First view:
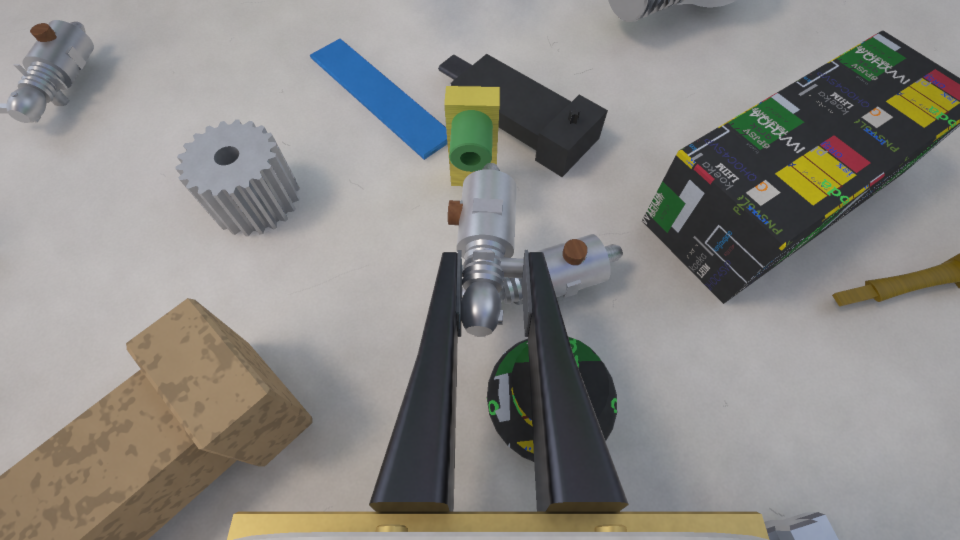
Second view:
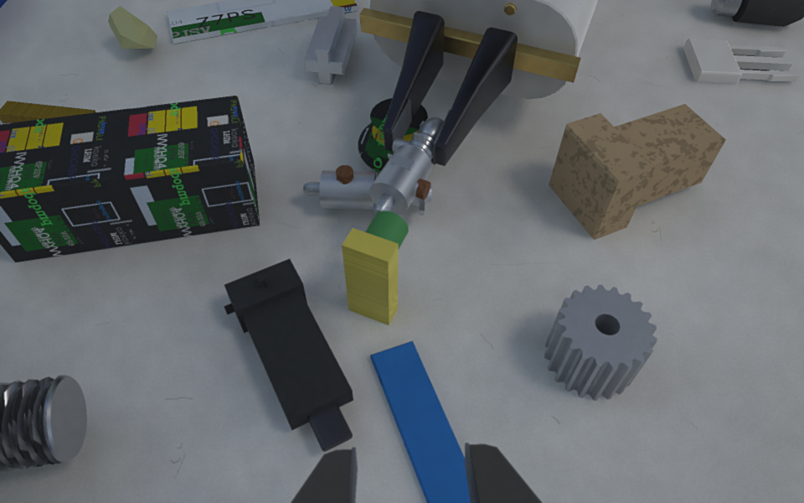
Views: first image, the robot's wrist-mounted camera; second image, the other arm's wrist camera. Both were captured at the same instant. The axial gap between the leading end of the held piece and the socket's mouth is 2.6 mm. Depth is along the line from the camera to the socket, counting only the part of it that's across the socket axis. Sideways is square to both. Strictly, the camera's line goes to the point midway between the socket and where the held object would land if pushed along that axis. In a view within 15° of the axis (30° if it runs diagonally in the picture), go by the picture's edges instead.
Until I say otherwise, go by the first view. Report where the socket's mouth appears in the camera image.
[470, 158]
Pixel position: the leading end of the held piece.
[491, 167]
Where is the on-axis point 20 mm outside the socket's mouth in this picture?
[467, 213]
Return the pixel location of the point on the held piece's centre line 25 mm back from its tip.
[486, 236]
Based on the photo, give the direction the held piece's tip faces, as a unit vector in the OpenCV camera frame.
[0.07, -0.87, 0.48]
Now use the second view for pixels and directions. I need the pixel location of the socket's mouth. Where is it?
[392, 223]
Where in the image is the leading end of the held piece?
[378, 213]
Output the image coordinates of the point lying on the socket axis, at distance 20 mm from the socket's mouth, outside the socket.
[414, 185]
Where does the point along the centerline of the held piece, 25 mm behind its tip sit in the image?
[408, 168]
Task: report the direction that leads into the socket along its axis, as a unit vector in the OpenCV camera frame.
[-0.40, 0.72, -0.56]
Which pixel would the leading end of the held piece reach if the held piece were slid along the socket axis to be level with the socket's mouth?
[375, 218]
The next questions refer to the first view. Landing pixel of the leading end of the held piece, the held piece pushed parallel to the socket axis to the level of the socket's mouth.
[491, 160]
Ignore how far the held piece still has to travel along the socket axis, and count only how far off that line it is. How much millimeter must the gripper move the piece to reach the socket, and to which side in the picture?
6.4 mm to the left
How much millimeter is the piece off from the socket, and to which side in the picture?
6.4 mm to the right
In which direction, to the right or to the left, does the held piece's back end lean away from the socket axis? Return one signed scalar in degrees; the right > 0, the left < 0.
-2
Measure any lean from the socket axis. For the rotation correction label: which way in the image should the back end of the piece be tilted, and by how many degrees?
Right, 2°
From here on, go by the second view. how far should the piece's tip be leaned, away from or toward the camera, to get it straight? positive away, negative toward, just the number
-2°
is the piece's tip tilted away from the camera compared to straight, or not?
yes
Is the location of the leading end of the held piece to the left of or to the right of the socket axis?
Left
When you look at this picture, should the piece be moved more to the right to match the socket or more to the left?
right
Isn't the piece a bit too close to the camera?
No
